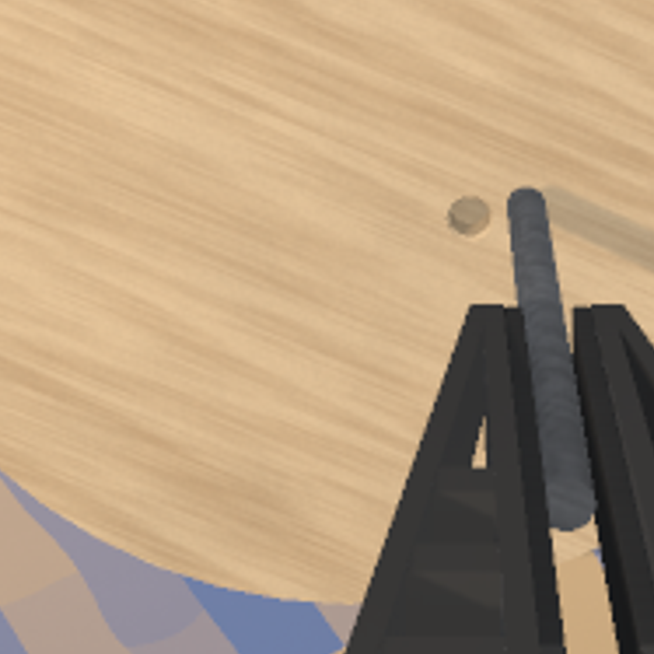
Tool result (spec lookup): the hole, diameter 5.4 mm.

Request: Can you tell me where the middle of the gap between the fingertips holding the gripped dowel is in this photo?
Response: [546, 345]
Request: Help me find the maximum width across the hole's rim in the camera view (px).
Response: 40
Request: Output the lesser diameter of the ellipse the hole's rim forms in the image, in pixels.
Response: 38
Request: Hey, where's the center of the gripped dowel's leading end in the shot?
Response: [526, 205]
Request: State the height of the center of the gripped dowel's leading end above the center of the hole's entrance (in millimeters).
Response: 2.7
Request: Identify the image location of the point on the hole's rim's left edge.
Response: [450, 221]
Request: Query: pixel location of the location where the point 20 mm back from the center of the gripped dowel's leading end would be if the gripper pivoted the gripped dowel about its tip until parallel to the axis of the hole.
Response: [542, 324]
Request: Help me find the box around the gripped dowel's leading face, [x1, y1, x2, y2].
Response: [506, 186, 545, 223]
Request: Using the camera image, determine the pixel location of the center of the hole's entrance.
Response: [470, 219]
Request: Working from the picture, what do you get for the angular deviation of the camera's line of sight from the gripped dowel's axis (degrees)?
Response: 35
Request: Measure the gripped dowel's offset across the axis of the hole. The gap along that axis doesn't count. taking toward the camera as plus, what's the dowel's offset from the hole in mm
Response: +3.2 mm
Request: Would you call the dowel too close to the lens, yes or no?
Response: Yes
